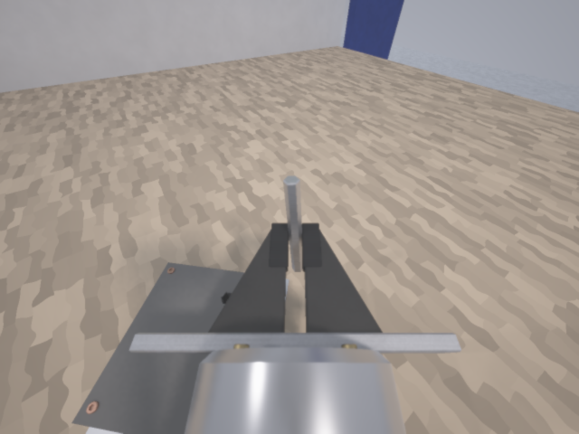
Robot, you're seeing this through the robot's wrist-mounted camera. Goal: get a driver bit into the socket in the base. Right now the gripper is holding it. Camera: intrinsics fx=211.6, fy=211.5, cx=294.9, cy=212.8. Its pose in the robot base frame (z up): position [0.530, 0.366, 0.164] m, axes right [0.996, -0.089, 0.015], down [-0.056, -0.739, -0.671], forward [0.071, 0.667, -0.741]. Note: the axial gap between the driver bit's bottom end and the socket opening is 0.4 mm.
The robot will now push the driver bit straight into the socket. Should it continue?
Not yet. Swing the driver bit's back end 2° right and 5° to the near side, pivoting on its tip. Roll it 8° clockwise, as seen from its back end. Move the driver bit 43.7 mm left and 6.1 mm to the near side. Then push it straight in.

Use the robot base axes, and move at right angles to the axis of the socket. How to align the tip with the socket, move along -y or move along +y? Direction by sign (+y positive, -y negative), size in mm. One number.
-15.1

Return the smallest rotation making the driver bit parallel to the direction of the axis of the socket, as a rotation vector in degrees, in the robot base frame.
[5, 3, 0]

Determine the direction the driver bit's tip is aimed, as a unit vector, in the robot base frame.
[0.05, -0.08, -1.00]

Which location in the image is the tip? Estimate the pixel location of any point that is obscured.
[297, 268]

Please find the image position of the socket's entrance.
[227, 298]

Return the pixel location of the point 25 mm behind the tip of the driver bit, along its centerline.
[296, 243]

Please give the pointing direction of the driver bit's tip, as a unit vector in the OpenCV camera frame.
[0.05, 0.73, 0.69]

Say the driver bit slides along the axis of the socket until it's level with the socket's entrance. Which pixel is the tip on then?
[297, 268]

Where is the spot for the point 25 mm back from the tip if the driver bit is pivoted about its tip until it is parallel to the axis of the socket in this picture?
[298, 246]
